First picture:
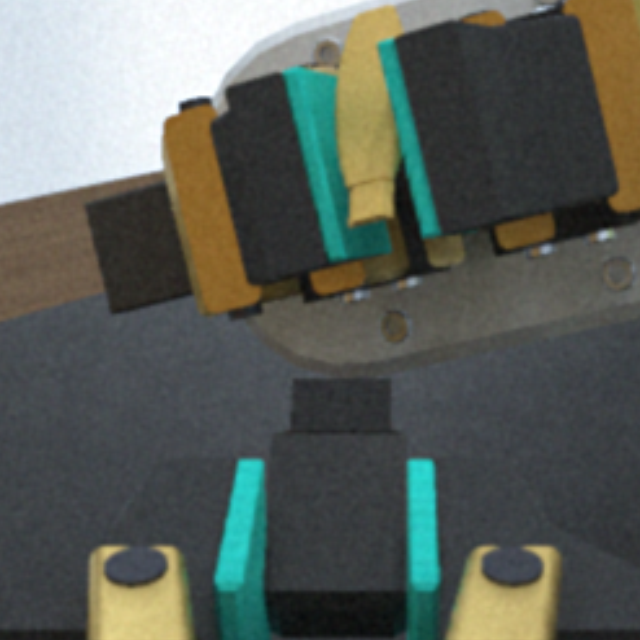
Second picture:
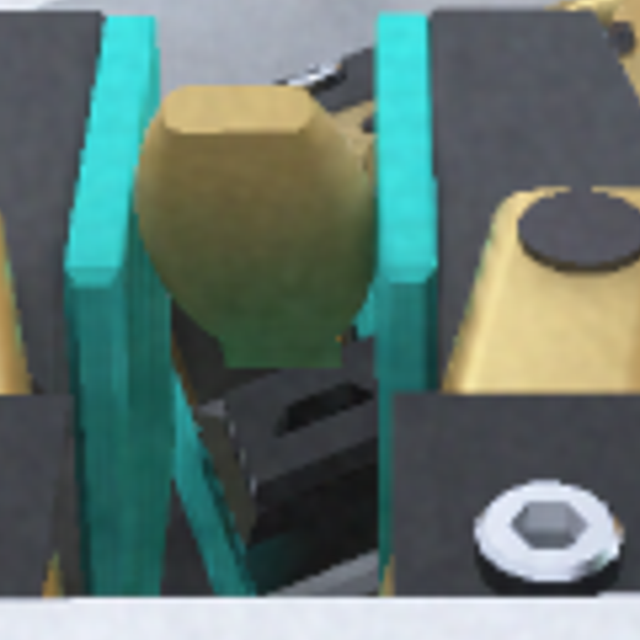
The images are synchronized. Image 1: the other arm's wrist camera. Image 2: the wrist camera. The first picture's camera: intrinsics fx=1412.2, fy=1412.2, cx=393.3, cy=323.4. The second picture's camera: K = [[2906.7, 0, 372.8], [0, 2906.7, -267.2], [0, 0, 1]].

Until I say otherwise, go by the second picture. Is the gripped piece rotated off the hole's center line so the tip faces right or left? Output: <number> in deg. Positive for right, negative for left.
1
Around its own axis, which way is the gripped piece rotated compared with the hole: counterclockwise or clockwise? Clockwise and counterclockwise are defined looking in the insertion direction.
Clockwise
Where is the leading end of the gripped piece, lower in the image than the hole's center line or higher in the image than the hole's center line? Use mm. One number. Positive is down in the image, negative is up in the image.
3.7
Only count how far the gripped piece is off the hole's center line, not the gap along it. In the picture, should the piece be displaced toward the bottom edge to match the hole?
No
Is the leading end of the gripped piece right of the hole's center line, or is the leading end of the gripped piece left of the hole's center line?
Left
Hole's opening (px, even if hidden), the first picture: (342, 393)
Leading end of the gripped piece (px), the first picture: (369, 220)
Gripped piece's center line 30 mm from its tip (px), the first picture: (374, 28)
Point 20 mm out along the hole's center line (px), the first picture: (346, 235)
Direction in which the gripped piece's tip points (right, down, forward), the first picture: [-0.01, 0.81, -0.58]
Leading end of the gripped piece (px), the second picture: (285, 357)
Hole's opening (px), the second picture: (320, 406)
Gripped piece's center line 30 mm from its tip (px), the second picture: (241, 134)
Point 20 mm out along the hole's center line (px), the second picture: (311, 305)
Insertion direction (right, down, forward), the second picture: [0.01, 0.44, 0.90]
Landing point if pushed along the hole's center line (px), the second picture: (301, 475)
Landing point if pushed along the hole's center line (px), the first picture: (366, 410)
